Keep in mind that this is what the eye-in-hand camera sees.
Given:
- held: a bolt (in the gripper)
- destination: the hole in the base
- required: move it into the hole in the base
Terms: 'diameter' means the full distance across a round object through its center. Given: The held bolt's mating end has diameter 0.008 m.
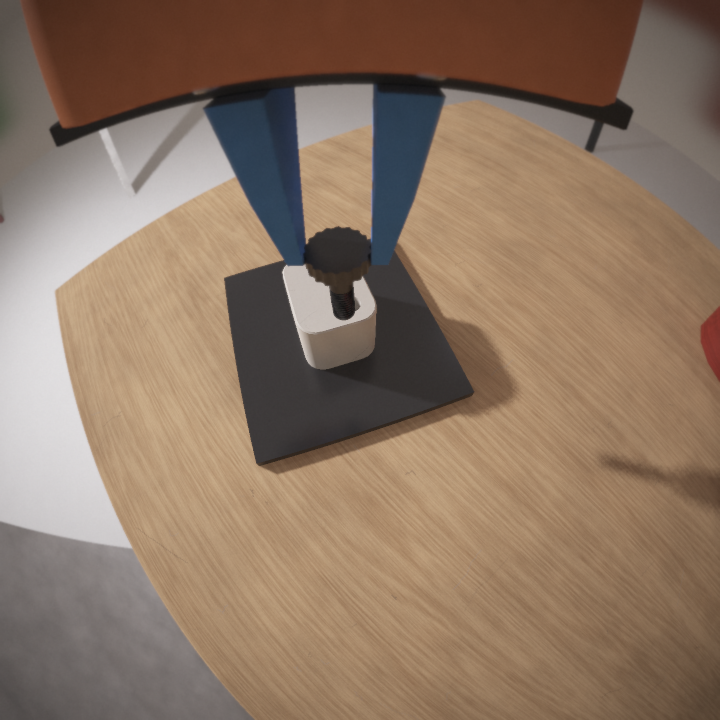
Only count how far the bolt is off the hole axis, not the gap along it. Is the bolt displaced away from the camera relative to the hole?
No

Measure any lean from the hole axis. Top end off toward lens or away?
toward

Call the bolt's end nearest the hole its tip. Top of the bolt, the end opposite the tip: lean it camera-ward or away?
Away

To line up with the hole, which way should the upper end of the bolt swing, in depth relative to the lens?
Away from the lens

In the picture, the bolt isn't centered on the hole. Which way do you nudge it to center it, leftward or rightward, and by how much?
Rightward, 2.5 mm

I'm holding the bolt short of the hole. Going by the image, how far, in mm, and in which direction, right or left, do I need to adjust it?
2.5 mm, right
